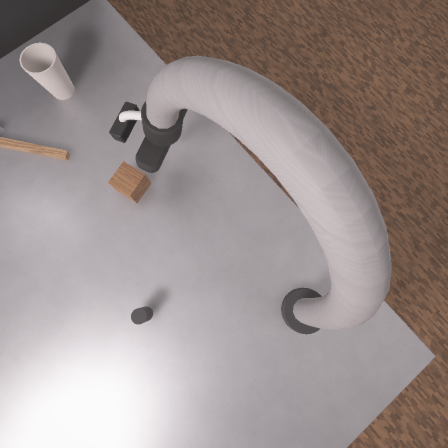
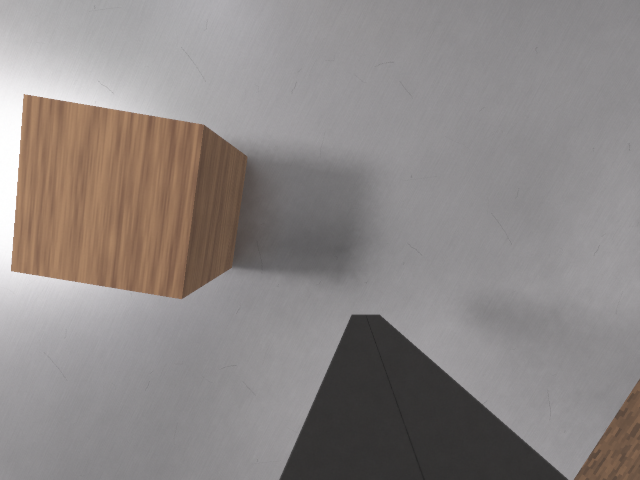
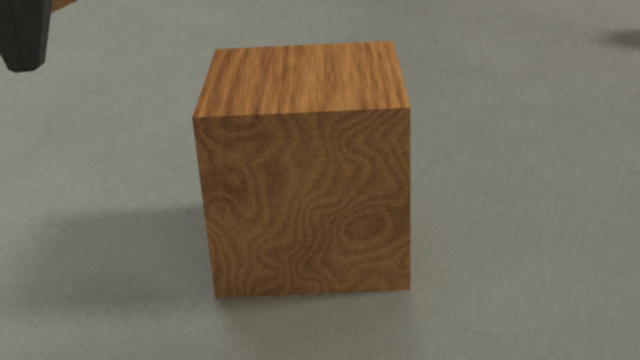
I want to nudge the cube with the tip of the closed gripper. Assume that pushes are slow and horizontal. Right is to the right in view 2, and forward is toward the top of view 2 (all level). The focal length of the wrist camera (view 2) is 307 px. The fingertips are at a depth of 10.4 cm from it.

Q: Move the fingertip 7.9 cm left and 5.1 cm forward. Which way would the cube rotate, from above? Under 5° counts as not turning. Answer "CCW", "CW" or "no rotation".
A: CCW

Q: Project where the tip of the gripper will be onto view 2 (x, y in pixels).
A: (124, 176)

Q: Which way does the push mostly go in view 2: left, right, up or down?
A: left

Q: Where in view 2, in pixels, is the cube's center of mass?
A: (153, 202)
